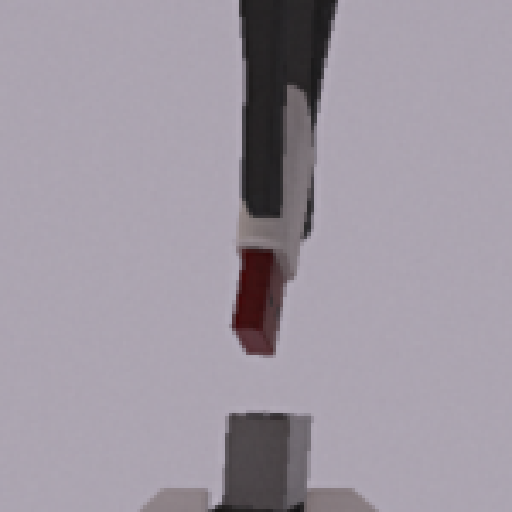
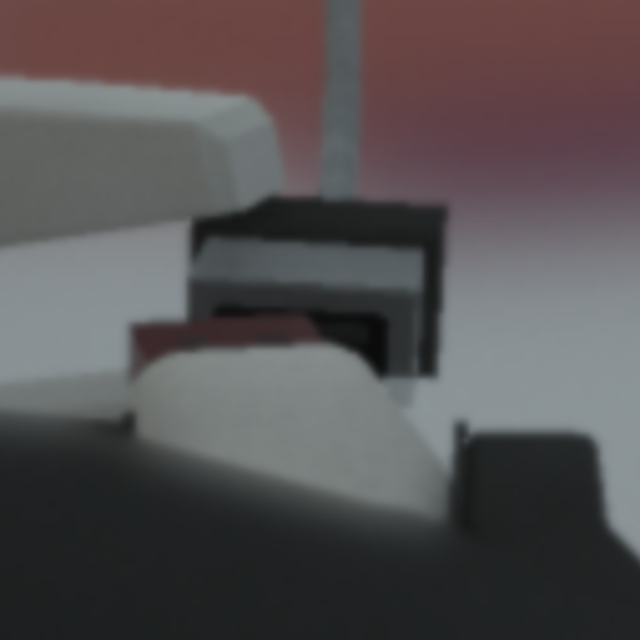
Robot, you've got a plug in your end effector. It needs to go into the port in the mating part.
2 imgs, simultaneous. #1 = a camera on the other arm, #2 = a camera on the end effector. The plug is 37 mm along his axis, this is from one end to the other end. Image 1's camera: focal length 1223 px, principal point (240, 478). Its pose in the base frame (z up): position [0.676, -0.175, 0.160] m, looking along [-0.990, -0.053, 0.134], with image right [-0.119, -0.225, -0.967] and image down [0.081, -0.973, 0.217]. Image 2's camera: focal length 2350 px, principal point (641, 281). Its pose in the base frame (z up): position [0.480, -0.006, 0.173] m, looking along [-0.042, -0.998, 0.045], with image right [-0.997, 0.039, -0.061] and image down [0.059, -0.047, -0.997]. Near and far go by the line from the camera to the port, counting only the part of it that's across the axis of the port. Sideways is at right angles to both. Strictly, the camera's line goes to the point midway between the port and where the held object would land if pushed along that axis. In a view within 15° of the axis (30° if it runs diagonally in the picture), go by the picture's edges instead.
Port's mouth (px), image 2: (299, 344)
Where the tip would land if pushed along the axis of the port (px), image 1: (249, 413)
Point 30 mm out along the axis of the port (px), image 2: (256, 475)
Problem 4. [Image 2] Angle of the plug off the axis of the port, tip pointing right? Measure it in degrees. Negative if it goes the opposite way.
-16.5
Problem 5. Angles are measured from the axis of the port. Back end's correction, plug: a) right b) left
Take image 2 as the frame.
b
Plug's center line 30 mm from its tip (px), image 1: (283, 149)
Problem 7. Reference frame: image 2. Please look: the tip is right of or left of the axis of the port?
Left
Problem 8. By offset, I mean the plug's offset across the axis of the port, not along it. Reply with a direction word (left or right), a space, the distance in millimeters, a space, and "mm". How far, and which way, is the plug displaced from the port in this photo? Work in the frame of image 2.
left 5.2 mm
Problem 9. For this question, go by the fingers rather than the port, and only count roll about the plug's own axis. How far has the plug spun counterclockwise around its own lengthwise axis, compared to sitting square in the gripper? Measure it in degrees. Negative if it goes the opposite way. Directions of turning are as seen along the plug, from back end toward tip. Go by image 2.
-0.3
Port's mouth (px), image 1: (271, 414)
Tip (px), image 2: (217, 348)
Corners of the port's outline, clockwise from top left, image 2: (212, 304), (389, 314), (386, 384), (209, 374)
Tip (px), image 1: (253, 343)
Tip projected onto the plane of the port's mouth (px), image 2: (234, 311)
